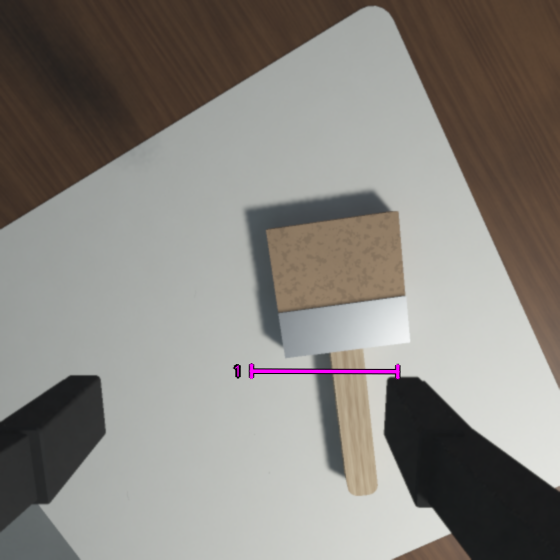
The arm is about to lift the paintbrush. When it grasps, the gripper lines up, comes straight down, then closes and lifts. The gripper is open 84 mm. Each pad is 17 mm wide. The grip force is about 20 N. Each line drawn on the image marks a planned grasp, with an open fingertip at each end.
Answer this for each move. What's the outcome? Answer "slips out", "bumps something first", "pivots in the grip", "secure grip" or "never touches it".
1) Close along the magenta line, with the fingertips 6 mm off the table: secure grip
